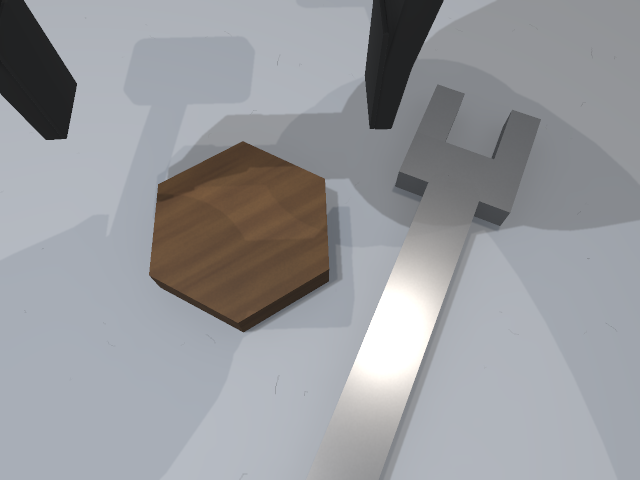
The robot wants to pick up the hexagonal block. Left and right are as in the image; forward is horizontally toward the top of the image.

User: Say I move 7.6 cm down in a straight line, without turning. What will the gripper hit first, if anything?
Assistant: The table
